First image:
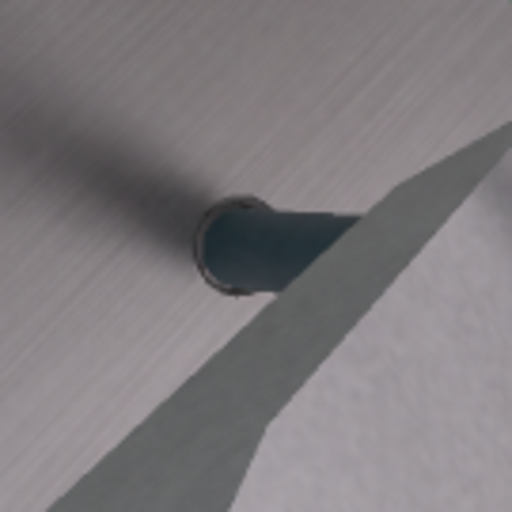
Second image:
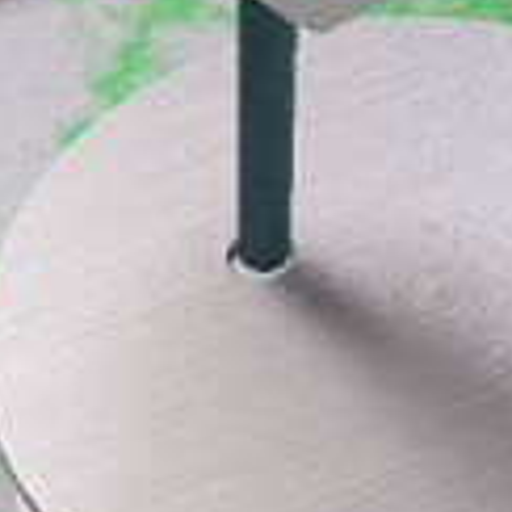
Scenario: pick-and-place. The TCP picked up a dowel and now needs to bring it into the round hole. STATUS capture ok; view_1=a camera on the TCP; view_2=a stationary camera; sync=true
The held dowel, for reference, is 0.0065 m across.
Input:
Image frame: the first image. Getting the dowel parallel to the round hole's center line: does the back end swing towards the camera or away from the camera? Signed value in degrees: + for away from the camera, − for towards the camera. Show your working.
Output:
If it were straight, the dowel would be seen about 28° from end-on
It's seen about 22° from end-on
Its back end leans 28 - 22 = 6° towards the camera, so its tip points away from the camera
Answer: +6
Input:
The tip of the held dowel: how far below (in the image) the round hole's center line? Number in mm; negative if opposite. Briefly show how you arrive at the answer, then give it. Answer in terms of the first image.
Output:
Tip at (240, 248), round hole at (240, 245)
Gap along the axis ≈ 0.5 mm
Pushed straight in, it lands at (237, 248)
Its miss has a component of 2.8 px down in the image
Scale that way ≈ 12.12 px/mm
Offset = 2.8 / 12.12 = 0.2 mm
Answer: +0.2
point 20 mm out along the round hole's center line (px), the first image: (370, 258)
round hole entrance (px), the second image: (261, 254)
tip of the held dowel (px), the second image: (263, 251)
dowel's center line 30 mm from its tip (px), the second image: (266, 76)
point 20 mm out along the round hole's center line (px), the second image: (246, 136)
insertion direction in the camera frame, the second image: [0.07, 0.67, 0.74]
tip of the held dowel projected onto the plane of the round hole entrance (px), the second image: (264, 254)
